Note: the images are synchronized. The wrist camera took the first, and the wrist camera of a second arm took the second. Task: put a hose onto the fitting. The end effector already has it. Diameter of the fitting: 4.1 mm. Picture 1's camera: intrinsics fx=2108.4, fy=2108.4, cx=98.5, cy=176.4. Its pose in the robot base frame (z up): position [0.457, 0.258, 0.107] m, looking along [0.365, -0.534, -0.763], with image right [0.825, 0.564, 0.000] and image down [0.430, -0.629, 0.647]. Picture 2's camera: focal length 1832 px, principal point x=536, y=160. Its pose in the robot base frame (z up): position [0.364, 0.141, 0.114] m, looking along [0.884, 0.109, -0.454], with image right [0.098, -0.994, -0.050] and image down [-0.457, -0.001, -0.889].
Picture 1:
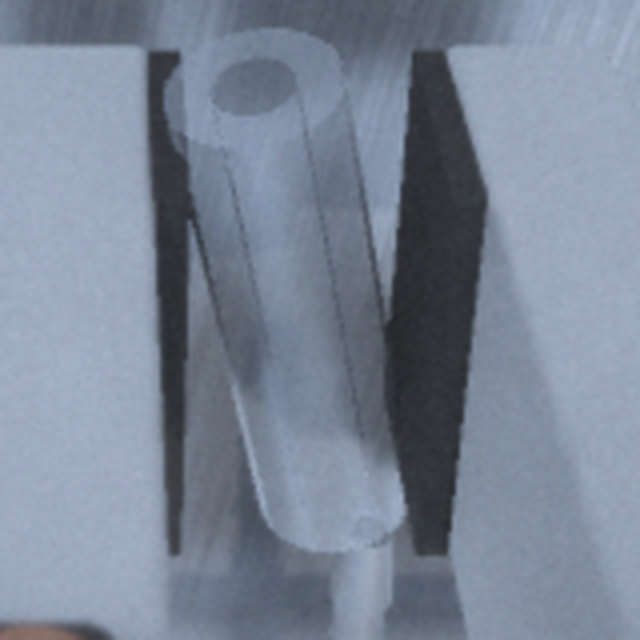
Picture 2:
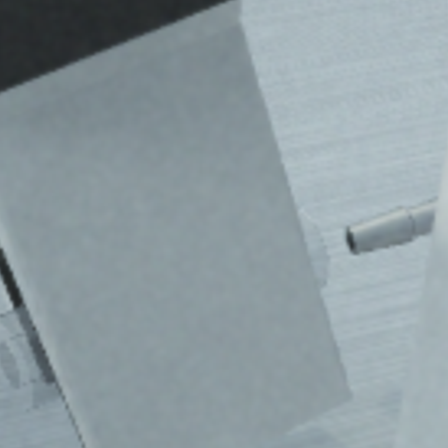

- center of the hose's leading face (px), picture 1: x=336, y=493
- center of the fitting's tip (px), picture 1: x=369, y=528
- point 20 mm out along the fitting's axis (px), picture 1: x=397, y=301
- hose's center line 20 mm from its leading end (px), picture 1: x=290, y=264
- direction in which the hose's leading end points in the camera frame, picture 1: [0.20, 0.73, 0.65]
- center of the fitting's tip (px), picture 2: x=350, y=240
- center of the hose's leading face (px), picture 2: x=304, y=247
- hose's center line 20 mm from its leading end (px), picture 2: x=132, y=316
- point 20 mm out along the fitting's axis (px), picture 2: x=170, y=295
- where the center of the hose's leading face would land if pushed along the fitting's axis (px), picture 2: x=358, y=231
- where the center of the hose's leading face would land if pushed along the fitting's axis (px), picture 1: x=329, y=558

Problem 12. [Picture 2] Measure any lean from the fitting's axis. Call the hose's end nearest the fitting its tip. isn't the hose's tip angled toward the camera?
no

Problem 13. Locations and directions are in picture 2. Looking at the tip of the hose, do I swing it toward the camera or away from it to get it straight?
Toward

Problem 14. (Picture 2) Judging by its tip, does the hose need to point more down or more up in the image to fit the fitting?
down

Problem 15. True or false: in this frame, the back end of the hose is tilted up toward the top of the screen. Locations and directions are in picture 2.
False

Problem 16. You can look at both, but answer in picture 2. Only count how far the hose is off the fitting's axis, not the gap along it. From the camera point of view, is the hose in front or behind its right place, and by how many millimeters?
In front, 3.6 mm

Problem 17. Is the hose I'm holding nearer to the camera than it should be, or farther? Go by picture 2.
It's nearer than it should be.

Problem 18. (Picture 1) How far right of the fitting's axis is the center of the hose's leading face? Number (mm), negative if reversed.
-2.3
